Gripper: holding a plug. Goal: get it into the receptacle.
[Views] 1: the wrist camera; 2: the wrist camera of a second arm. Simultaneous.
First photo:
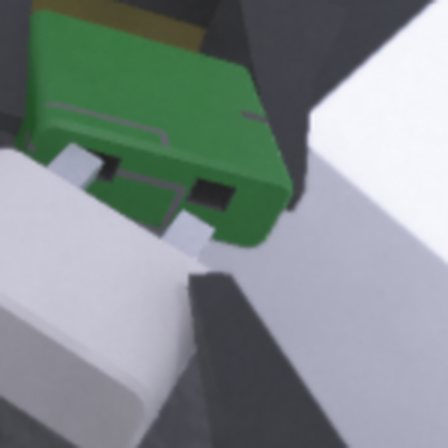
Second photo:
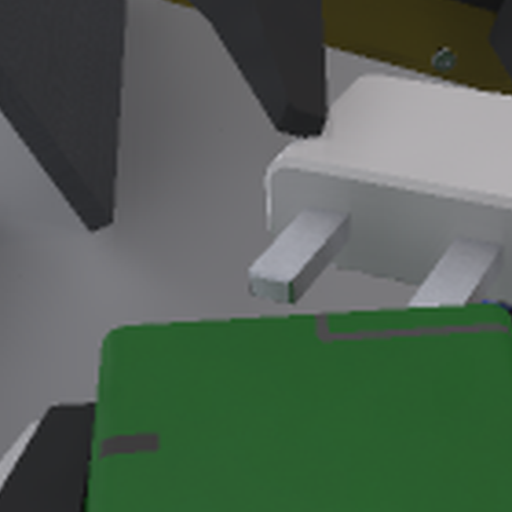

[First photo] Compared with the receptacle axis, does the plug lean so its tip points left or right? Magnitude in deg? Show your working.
Tip at (139, 192)
30 mm back along its center line: (65, 282)
If it were straight, that would be at (162, 310)
The difference has a component of 89.1 px left
At about 6.73 px/mm, that's 89.1 / 6.73 = 13.2 mm
Its tail end leans asin(13.2 / 30) = 26° that way, so its tip points right
So: right, 26°

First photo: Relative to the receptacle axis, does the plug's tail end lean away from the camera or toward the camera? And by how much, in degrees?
toward, 13°

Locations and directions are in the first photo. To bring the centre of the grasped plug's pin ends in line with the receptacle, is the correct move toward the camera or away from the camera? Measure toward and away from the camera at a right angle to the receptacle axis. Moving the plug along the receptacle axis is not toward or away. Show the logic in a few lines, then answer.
The first photo: tip at (139, 192), receptacle at (154, 180)
The second photo: tip at (348, 306), receptacle at (319, 350)
Let g be the gap along the axis, d the offset away from the first photo's camera, and s the offset to the right in the first photo
s ≈ -3.0 mm
In the first photo it looks 1.5 mm out along the axis: 0.59 g + 0.81 d + 0.01 s = 1.5
In the second photo it looks 5.0 mm out along the axis: 0.65 g - 0.63 d + 0.43 s = 5.0
Solving: g = 6.7 mm, d = -3.0 mm
So: away

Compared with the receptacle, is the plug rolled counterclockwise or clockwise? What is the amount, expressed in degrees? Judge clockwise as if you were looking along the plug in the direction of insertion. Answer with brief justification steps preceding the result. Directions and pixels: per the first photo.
Across its tip, its midline runs from (69, 150) to (210, 236)
Matched to the receptacle, that would run from (68, 151) to (211, 234)
So it's rolled about 2° clockwise
So: clockwise, 2°

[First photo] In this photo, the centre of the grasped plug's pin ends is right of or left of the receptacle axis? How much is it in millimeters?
left, 3.0 mm

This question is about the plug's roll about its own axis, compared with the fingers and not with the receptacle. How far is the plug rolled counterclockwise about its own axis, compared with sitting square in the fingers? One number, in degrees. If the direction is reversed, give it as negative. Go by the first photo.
-23
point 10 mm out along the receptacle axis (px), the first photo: (161, 214)
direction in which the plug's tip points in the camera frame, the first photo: [0.43, -0.46, 0.78]
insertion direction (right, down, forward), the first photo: [-0.05, -0.60, 0.80]
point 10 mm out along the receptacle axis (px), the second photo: (314, 299)
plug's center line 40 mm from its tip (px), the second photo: (458, 164)
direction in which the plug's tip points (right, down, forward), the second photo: [-0.41, 0.52, -0.75]
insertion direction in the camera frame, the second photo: [0.08, 0.61, -0.79]
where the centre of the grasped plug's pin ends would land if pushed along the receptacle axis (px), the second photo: (353, 341)
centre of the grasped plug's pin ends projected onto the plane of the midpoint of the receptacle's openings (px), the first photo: (134, 170)
